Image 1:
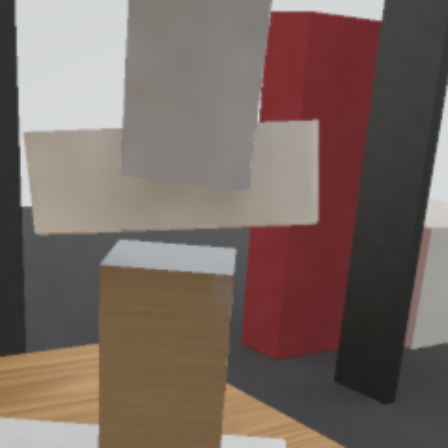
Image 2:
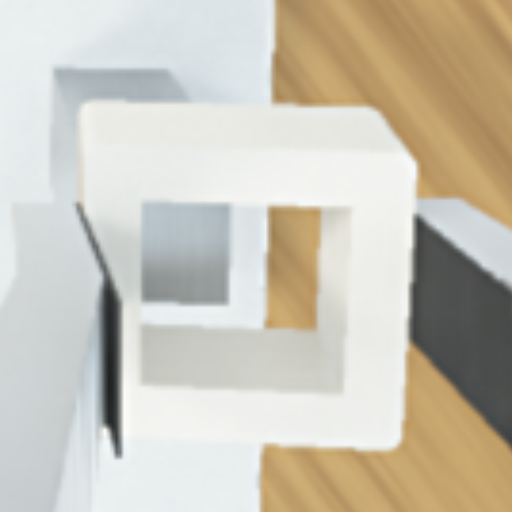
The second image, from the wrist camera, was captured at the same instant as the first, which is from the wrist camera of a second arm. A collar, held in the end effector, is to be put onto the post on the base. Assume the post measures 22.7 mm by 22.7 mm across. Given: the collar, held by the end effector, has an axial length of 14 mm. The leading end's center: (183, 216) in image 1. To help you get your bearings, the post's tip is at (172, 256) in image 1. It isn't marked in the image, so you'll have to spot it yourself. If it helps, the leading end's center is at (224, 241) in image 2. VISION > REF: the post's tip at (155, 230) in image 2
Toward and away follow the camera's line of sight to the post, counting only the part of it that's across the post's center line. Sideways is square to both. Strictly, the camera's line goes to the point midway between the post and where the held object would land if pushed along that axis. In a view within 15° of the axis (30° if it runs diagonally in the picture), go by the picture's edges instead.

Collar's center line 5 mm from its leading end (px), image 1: (181, 185)
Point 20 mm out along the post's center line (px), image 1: (177, 140)
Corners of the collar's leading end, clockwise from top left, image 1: (32, 235), (81, 210), (297, 202), (319, 224)
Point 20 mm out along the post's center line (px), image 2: (183, 292)
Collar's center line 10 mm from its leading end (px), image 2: (237, 280)
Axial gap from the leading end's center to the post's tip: 8.5 mm
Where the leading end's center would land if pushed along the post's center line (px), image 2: (210, 217)
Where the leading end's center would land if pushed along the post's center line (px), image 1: (181, 266)

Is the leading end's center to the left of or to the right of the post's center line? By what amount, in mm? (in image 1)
1.6 mm right

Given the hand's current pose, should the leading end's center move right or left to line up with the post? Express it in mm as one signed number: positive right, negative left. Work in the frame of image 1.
-1.6

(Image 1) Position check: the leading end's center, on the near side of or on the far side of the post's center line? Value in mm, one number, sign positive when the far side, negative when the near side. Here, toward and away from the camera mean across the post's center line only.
-8.4

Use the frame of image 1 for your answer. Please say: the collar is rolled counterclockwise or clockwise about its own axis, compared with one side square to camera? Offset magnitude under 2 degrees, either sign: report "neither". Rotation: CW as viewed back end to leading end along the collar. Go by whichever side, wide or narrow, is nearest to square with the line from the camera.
Clockwise

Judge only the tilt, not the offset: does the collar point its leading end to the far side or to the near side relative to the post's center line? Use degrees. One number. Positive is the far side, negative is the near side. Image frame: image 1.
-4

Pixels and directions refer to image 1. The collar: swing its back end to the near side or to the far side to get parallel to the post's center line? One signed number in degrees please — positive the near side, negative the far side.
4

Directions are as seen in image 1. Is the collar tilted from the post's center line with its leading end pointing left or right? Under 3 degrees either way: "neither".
Right
